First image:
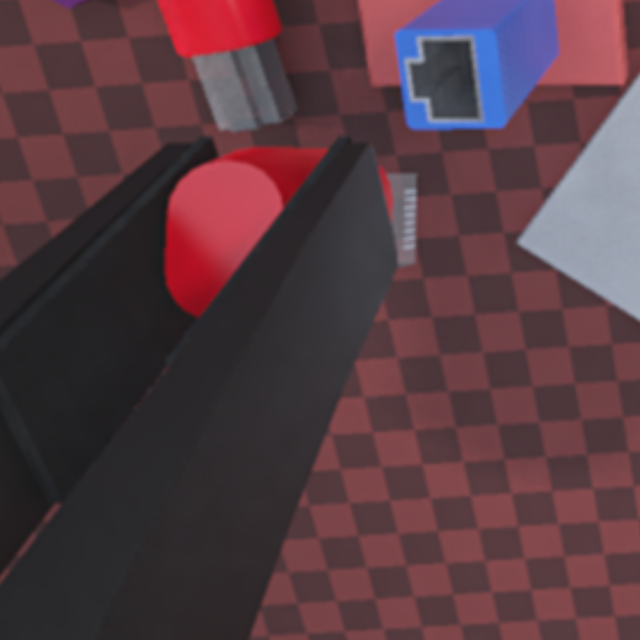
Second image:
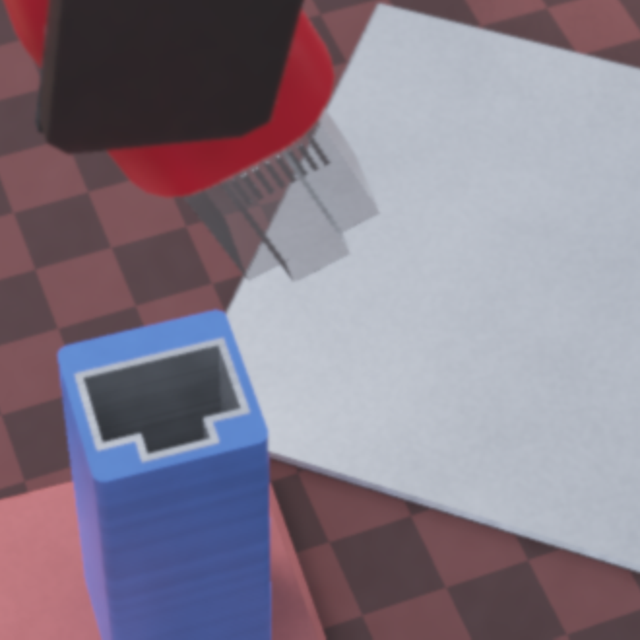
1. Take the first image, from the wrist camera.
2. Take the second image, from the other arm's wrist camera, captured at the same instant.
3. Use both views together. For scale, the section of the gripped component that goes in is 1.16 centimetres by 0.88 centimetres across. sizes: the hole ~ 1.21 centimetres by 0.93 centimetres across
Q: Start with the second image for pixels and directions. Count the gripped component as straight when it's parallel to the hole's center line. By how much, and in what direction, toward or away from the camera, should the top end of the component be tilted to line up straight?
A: 6° away from the camera
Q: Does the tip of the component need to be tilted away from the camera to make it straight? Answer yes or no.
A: no
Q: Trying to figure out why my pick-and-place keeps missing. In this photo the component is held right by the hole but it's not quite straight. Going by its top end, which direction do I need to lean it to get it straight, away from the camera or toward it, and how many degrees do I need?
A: Away from the camera, 6°
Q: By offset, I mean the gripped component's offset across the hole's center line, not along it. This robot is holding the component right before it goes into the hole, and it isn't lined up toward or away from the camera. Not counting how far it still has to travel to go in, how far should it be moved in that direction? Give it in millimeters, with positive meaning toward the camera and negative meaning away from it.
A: +0.7 mm
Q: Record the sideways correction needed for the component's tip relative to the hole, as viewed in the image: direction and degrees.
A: Left, 22°
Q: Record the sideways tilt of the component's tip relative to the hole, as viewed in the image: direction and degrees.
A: Right, 22°
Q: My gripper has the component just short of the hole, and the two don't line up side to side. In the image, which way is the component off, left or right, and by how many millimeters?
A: Right, 12.0 mm
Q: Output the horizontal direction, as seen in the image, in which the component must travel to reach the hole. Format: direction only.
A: left
